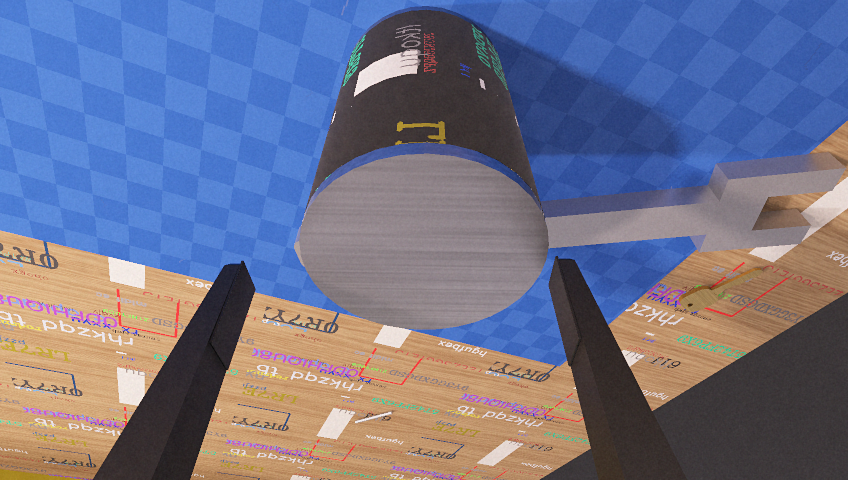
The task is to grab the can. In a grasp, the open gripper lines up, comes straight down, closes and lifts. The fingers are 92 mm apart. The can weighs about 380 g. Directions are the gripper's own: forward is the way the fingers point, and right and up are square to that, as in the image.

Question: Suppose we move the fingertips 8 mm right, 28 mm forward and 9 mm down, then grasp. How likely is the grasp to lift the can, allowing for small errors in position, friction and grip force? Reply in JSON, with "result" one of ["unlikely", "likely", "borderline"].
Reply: {"result": "likely"}
